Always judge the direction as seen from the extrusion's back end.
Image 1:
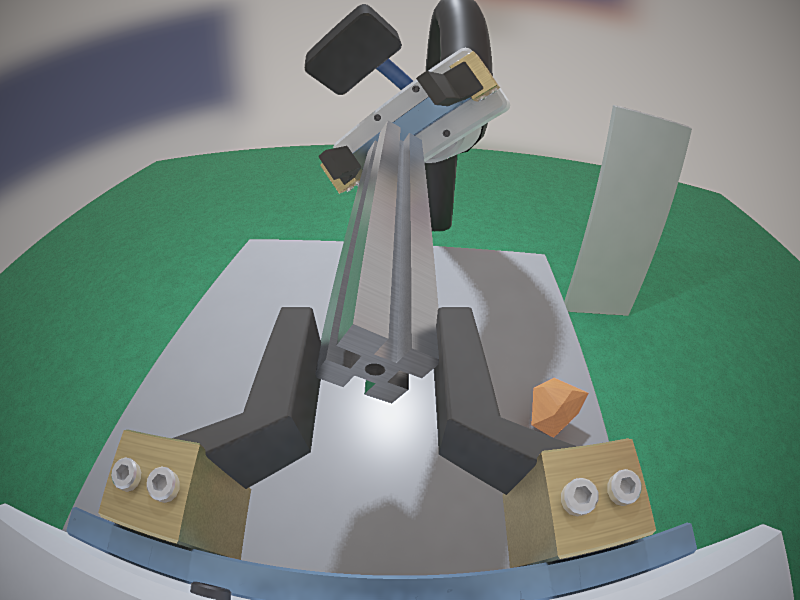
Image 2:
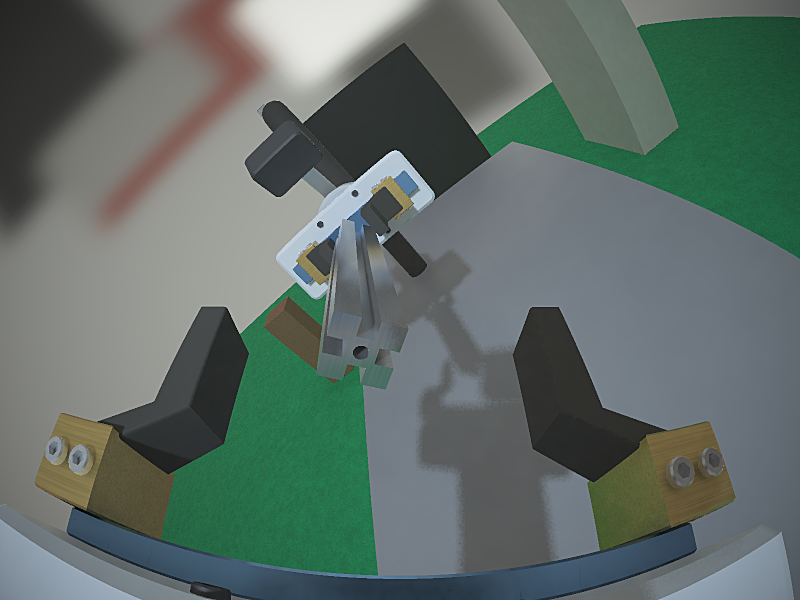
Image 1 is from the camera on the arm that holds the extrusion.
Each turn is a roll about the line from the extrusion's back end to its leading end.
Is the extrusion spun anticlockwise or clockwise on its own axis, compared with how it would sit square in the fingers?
Clockwise
